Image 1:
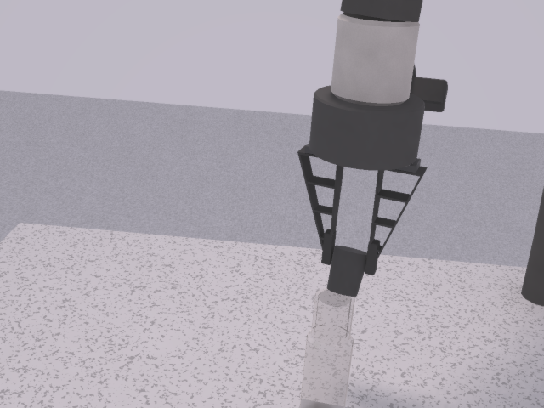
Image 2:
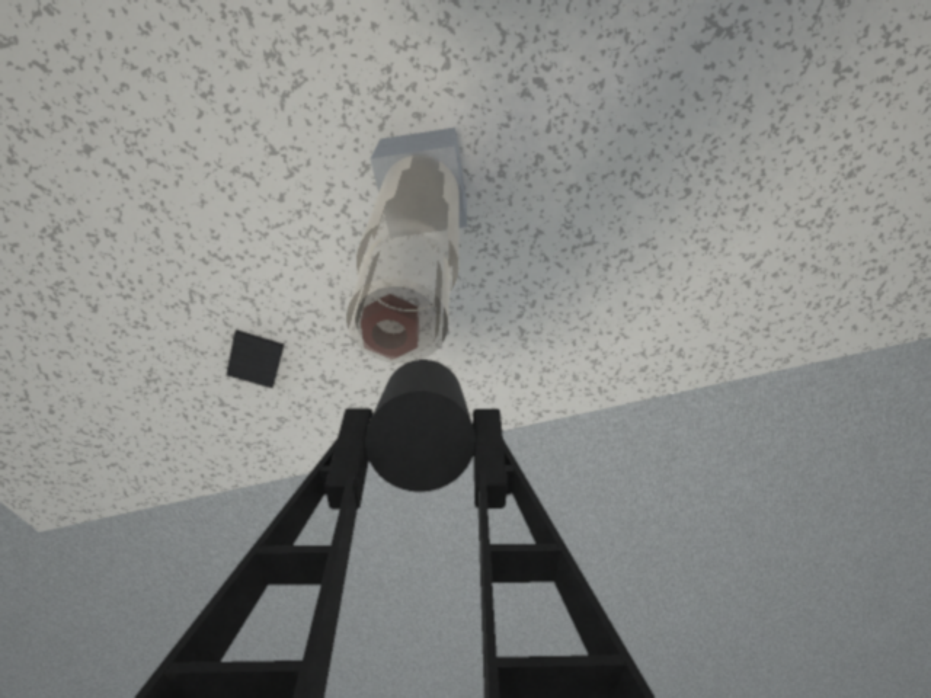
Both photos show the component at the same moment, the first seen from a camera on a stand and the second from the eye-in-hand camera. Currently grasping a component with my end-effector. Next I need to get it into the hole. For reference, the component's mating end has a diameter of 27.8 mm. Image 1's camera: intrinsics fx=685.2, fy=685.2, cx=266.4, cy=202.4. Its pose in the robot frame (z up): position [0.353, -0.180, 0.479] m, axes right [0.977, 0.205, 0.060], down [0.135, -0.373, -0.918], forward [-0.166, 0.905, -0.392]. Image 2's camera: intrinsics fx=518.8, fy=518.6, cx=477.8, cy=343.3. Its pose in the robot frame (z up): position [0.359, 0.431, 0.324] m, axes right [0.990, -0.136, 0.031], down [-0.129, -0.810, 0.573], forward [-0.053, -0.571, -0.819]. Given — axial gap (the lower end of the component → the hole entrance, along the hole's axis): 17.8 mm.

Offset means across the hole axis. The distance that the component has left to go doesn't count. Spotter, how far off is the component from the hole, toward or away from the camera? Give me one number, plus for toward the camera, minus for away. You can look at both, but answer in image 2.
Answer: -15.8 mm
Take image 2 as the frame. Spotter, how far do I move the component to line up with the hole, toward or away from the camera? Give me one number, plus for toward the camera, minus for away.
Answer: +15.8 mm
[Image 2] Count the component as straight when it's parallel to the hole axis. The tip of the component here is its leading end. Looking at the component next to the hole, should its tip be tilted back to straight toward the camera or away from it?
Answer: Its tip should be tilted back toward the camera.
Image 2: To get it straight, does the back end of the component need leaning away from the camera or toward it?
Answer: Away from the camera
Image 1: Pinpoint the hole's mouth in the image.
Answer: (334, 297)
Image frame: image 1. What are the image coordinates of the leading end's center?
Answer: (341, 291)
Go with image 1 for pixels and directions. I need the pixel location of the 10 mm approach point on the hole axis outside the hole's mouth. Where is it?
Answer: (336, 287)
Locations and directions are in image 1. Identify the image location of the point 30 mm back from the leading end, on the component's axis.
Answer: (350, 256)
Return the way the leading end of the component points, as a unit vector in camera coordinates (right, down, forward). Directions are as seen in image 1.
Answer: [-0.22, 0.97, 0.08]
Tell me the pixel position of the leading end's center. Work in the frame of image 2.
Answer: (423, 396)
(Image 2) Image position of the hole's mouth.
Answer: (397, 323)
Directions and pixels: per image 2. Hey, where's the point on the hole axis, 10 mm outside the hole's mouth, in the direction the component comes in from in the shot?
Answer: (394, 339)
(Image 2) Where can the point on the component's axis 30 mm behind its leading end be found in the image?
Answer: (421, 433)
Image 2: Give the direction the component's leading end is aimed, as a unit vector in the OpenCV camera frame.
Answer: [-0.08, -0.25, 0.96]
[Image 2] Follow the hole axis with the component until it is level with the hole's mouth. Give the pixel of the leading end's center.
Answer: (426, 363)
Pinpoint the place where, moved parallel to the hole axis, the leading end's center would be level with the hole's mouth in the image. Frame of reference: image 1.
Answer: (339, 310)
